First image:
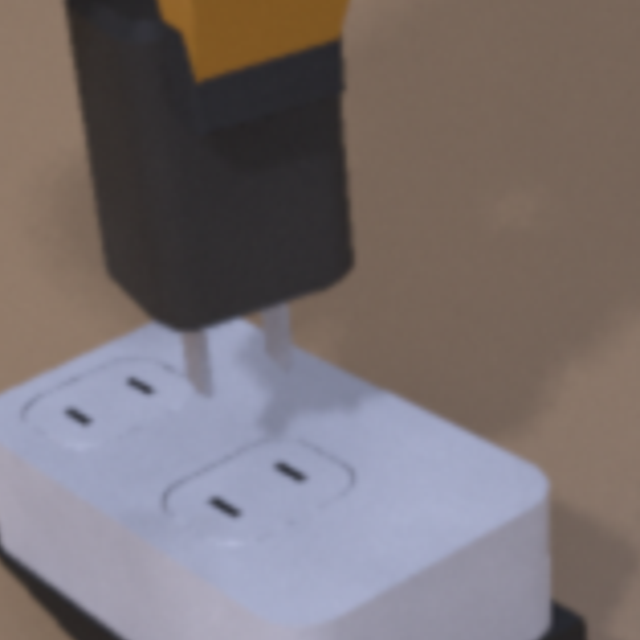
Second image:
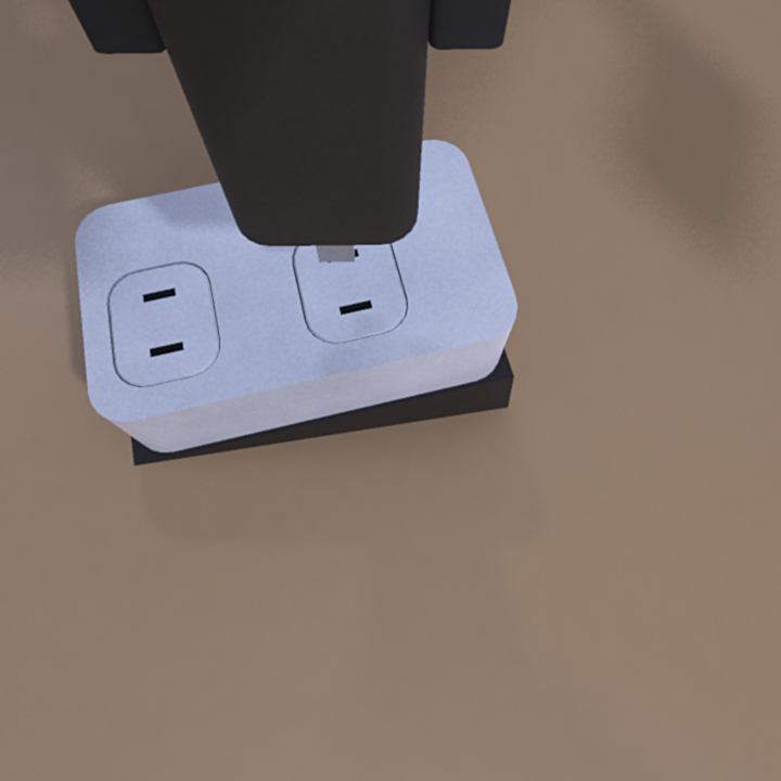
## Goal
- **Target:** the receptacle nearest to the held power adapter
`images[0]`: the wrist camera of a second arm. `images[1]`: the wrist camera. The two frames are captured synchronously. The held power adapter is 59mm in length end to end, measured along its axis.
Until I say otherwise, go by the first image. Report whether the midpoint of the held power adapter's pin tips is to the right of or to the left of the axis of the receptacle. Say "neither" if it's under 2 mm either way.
neither
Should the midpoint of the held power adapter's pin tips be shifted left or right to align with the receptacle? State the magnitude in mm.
right, 0.6 mm
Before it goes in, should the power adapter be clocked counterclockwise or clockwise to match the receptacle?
counterclockwise
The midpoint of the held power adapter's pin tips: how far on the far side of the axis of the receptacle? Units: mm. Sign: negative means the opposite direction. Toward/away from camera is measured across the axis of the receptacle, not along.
0.6
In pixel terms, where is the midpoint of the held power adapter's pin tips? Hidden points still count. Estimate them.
(240,376)
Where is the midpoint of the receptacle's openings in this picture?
(257,489)
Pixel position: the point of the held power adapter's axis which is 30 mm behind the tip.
(218,185)
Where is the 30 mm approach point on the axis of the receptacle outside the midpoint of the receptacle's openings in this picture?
(237,312)
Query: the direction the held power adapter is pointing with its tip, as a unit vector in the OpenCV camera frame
[0.17, 0.81, 0.56]
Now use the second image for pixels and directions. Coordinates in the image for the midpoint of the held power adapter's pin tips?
(337,228)
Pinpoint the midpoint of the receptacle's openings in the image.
(349,281)
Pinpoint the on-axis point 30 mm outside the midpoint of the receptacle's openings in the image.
(336,189)
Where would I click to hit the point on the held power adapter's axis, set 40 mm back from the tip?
(310,37)
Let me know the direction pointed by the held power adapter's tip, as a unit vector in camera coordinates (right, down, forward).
[0.01, 0.34, 0.94]
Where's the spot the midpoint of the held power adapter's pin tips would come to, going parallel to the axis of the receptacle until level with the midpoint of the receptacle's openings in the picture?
(345,282)
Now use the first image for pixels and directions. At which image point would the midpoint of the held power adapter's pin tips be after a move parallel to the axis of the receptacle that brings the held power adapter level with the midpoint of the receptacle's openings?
(253,488)
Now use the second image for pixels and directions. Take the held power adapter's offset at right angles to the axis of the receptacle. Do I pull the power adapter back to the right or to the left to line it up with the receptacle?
right
